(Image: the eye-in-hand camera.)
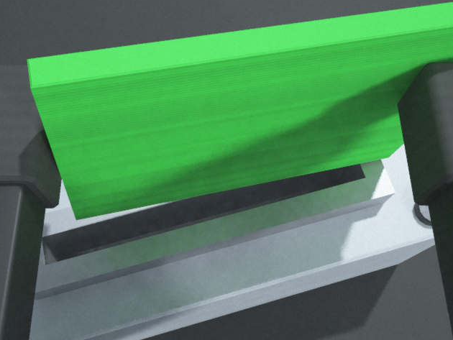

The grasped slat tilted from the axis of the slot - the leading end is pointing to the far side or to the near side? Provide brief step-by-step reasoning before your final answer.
If it were straight, the grasped slat would be seen about 19° from end-on
It's seen about 23° from end-on
Its top leans 23 - 19 = 4° to the far side, so its leading end points to the near side
Answer: near side
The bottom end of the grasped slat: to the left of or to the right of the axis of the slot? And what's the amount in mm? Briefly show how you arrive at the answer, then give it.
Leading end at (239,178), slot at (207,206)
Gap along the axis ≈ 4.1 mm
Pushed straight in, it lands at (238,185)
Its miss has a component of 29.1 px right
Scale that way ≈ 4.98 px/mm
Offset = 29.1 / 4.98 = 5.8 mm
Answer: 5.8 mm right
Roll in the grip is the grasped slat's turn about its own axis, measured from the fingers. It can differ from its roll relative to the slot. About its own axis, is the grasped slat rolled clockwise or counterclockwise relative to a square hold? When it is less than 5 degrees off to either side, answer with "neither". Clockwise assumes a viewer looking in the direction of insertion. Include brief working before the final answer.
Across its leading end, its midline runs from (74,211) to (384,150)
Square in the fingers, that would run from (74,172) to (394,184)
So it's rolled about 14° counterclockwise
Answer: counterclockwise
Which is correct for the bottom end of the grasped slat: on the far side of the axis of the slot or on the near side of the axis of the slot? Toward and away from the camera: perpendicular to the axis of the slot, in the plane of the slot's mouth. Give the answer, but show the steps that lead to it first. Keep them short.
Leading end at (239,178), slot at (207,206)
Gap along the axis ≈ 4.1 mm
Pushed straight in, it lands at (238,185)
Its miss has a component of 24.5 px to the far side
Scale that way ≈ 4.81 px/mm
Offset = 24.5 / 4.81 = 5.1 mm
Answer: far side
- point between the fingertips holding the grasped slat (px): (235,85)
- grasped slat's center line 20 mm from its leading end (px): (261,135)
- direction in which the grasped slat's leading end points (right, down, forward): [-0.12, 0.44, 0.89]
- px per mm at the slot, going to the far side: 4.9
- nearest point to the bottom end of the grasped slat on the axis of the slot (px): (207,201)
